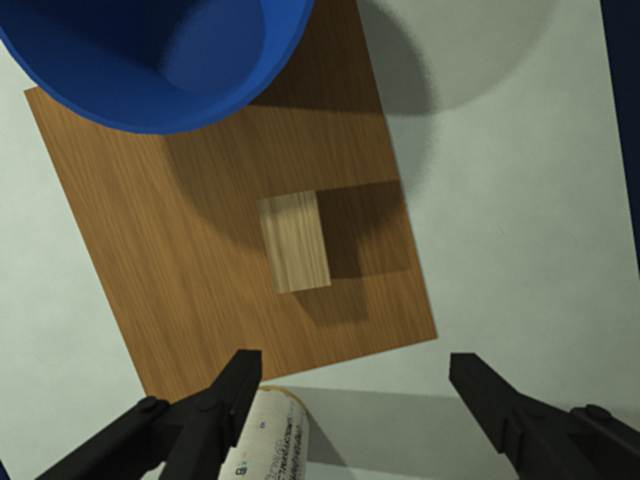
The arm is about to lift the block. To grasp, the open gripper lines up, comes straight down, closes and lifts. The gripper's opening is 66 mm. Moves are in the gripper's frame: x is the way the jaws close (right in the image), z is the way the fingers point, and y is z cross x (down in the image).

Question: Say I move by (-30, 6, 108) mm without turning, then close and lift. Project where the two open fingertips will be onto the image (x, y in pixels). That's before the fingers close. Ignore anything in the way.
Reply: (255, 285) and (345, 286)

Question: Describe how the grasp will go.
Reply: A finger catches its edge, and pushes it aside.
